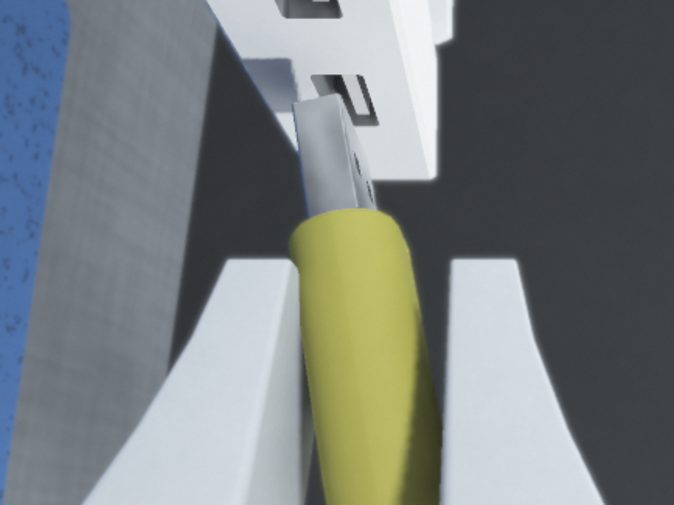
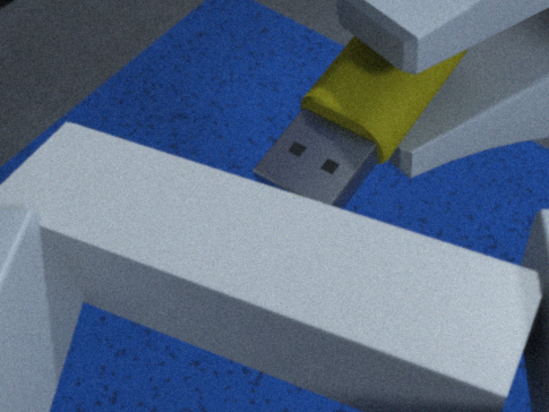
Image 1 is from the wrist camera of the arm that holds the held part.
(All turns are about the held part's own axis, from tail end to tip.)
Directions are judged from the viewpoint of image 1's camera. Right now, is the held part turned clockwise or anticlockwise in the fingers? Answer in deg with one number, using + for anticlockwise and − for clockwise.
+4
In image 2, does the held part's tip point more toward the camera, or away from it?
Toward
